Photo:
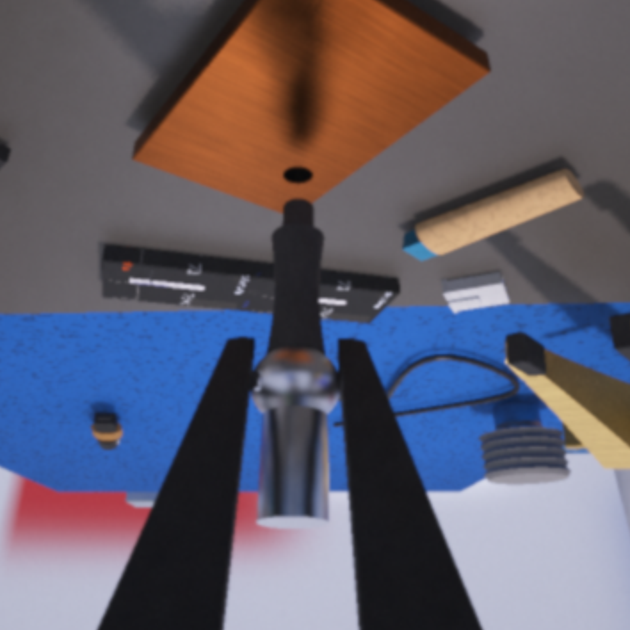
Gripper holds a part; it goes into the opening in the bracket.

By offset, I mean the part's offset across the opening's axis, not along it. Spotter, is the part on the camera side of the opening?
Yes
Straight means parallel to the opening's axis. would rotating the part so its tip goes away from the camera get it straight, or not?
no
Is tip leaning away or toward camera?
away
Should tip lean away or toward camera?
toward
